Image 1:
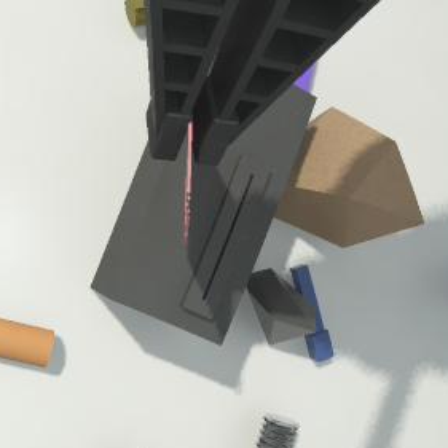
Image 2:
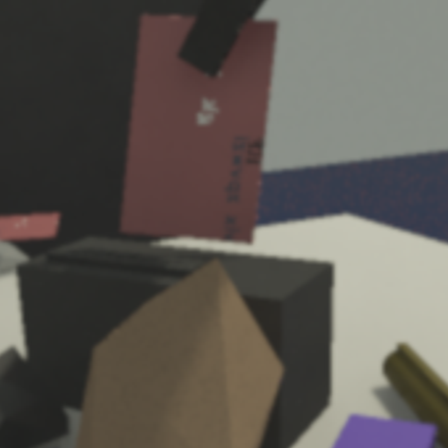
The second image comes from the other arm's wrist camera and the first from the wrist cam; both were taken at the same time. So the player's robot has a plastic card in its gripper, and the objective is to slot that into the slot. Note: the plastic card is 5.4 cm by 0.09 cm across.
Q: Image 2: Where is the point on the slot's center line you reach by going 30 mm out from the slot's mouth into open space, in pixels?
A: [117, 178]

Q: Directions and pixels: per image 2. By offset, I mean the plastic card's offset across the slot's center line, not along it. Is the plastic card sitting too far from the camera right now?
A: Yes

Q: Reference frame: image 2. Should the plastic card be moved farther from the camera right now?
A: No

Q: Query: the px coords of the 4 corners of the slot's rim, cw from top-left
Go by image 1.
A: [250, 176], [253, 177], [205, 298], [202, 296]

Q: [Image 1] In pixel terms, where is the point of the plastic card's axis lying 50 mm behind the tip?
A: [188, 147]

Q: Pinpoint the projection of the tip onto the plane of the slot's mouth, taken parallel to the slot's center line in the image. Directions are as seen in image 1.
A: [185, 178]

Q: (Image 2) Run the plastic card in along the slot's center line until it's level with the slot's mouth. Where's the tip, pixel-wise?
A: [185, 244]

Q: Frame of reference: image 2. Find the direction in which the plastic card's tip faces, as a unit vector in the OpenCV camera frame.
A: [-0.10, 0.99, 0.08]

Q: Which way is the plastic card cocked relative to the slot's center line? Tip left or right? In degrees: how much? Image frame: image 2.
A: Left, 8.8°

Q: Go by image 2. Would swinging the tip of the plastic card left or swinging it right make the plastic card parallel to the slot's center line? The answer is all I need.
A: Right

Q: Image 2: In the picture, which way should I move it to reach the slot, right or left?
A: left

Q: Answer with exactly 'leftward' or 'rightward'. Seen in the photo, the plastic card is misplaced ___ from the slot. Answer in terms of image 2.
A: rightward

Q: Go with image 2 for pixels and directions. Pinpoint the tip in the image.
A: [185, 238]

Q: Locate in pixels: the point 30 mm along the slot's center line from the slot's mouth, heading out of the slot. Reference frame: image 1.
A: [257, 237]

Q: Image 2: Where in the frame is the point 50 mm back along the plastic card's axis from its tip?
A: [199, 111]

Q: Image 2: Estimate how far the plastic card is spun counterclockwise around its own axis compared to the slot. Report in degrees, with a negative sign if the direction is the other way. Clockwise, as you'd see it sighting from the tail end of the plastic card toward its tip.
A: 18.8

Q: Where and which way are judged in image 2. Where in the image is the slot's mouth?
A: [123, 256]

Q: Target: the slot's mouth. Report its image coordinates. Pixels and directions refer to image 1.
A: [228, 236]

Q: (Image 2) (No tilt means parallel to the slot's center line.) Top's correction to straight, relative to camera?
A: 14.4° toward the camera.

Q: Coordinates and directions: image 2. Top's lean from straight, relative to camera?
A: 14.4° away from the camera.

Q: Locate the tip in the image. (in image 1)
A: [187, 178]
